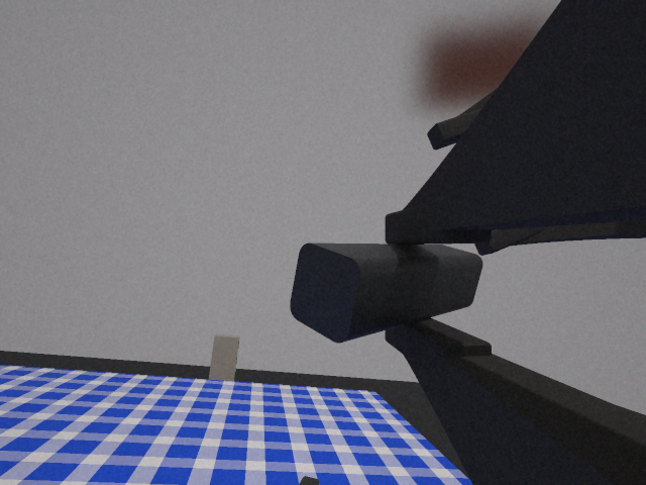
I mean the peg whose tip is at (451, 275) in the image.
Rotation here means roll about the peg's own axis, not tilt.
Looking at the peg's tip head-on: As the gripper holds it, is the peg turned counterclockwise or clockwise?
counterclockwise

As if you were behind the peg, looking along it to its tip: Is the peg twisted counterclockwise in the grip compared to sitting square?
no

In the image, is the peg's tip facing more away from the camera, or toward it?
away
